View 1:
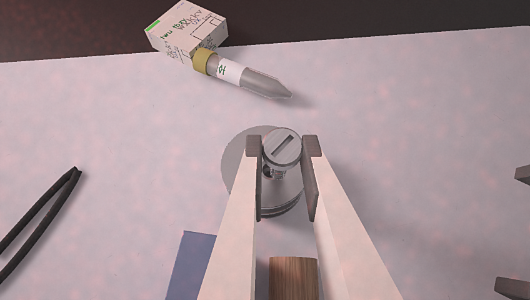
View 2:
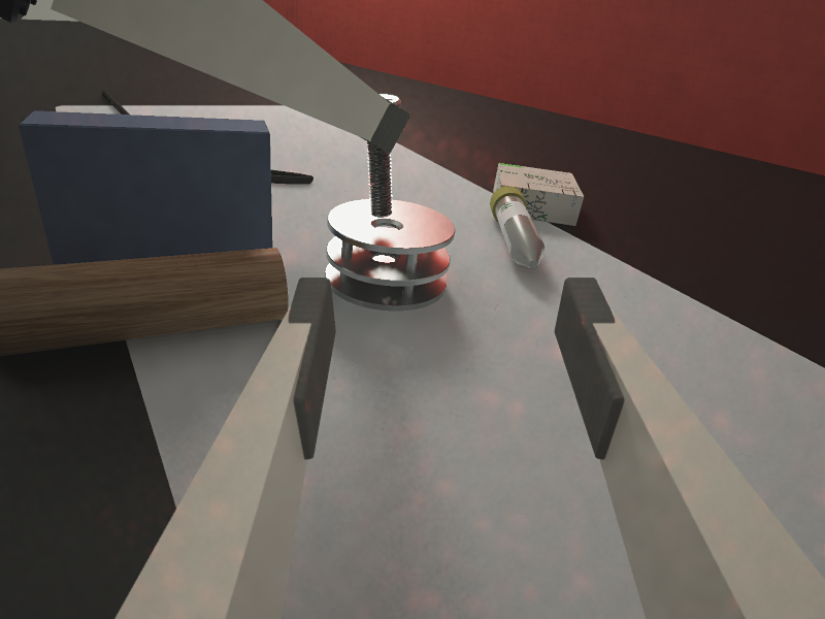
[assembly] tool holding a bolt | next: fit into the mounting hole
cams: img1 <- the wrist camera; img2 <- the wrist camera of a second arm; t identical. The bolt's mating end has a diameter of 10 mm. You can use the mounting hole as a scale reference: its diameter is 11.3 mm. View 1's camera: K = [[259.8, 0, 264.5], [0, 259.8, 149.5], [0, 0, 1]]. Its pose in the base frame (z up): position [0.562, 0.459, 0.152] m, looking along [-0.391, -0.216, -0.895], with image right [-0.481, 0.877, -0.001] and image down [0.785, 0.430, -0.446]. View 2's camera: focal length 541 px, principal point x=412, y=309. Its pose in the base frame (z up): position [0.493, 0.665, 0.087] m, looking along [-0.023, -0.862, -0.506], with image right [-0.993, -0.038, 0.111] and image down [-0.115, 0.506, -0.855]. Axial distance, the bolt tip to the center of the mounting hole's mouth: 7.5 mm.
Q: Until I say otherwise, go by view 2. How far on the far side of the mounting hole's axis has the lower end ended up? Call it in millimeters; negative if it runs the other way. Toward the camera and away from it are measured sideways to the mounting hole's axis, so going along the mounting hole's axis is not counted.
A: -6.1
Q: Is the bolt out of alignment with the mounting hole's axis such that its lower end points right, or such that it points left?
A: right
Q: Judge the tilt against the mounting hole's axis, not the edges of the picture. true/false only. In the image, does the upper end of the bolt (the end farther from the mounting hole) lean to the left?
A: true
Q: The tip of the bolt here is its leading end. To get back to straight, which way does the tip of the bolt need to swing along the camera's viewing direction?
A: Toward the camera
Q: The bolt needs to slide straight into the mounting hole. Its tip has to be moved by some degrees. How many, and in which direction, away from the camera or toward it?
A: 3 degrees, toward the camera.
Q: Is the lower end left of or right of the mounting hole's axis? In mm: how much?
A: 3.0 mm left
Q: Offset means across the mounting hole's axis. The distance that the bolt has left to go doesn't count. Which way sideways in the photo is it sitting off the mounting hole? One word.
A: left
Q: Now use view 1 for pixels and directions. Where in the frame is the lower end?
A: x=277, y=172
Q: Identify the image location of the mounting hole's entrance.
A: x=270, y=168
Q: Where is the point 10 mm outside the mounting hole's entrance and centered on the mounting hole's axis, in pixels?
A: x=271, y=162
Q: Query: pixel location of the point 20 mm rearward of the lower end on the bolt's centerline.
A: x=279, y=163
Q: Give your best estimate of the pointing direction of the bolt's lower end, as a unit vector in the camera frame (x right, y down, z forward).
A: [0.00, 0.33, 0.94]
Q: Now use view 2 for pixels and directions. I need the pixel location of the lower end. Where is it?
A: x=381, y=213
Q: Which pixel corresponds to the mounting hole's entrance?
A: x=387, y=224
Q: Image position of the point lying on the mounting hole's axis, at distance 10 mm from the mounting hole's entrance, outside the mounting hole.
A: x=389, y=203
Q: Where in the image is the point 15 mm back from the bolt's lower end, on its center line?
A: x=380, y=180
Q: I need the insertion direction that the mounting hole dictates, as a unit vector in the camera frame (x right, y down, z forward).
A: [-0.11, 0.86, 0.51]
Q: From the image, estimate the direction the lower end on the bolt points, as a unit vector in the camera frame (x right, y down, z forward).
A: [0.00, 0.83, 0.56]
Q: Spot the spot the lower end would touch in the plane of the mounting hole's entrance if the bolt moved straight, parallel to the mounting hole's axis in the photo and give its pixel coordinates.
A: x=380, y=229
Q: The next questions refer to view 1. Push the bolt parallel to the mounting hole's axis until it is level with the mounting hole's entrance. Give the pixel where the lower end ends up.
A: x=277, y=176
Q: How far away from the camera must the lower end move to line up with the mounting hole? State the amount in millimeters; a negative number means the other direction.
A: 5.0
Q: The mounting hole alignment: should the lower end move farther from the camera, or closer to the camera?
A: farther
